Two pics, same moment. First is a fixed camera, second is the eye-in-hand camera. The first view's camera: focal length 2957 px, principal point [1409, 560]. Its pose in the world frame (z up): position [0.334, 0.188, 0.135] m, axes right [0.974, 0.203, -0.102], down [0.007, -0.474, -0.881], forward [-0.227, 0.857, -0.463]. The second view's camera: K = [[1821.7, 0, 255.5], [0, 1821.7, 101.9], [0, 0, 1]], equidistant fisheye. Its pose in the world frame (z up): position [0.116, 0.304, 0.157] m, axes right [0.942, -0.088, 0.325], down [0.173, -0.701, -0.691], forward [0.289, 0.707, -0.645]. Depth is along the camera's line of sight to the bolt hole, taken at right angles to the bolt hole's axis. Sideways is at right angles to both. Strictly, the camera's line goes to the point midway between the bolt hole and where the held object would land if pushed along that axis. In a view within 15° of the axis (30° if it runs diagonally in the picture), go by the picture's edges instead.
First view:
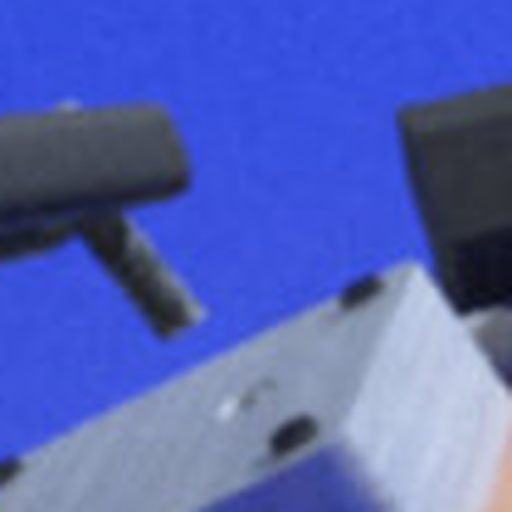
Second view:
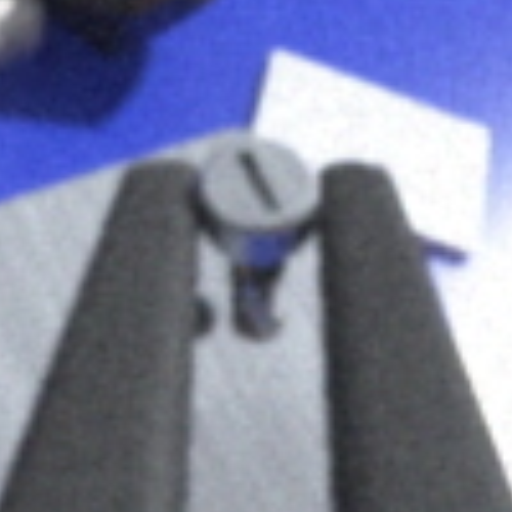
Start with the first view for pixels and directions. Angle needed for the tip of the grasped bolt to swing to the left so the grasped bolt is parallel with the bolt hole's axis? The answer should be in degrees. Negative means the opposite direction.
+2
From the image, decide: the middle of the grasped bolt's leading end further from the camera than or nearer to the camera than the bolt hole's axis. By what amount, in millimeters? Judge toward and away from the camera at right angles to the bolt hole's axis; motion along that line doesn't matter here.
Nearer, 9.8 mm
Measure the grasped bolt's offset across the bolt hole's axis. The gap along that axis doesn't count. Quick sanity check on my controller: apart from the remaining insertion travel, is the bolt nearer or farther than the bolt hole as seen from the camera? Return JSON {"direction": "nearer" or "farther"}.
{"direction": "nearer"}
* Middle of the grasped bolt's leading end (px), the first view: [183, 327]
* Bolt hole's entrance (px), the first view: [246, 398]
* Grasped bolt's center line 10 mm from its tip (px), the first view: [111, 236]
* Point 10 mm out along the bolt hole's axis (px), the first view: [182, 311]
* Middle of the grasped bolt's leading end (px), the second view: [257, 321]
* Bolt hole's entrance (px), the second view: [185, 316]
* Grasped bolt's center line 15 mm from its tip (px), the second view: [258, 226]
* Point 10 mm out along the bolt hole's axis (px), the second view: [184, 258]
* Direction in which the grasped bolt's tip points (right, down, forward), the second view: [0.00, 0.61, 0.79]
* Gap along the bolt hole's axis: 10.8 mm
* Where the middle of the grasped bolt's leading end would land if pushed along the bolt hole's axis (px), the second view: [254, 383]
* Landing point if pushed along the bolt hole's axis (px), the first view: [255, 423]
